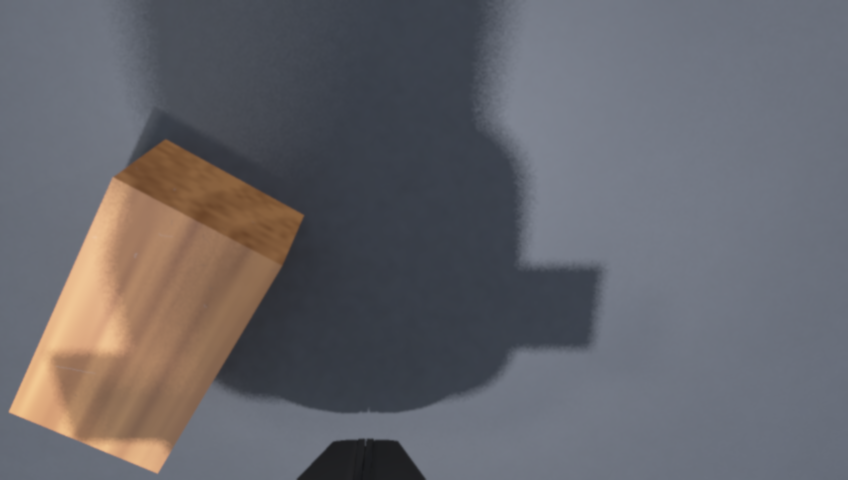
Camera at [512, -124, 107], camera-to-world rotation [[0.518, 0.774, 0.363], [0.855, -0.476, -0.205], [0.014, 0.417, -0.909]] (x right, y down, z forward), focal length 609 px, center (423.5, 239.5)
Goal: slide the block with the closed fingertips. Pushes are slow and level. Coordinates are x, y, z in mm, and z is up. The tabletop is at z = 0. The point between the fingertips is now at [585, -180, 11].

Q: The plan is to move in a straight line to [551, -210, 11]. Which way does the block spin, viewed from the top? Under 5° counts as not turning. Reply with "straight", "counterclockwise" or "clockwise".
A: clockwise

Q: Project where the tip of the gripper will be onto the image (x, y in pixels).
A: [144, 400]

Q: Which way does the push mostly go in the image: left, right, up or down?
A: left

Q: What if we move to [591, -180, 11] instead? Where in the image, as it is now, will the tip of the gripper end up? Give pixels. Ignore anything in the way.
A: [382, 466]

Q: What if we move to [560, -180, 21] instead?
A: [283, 396]
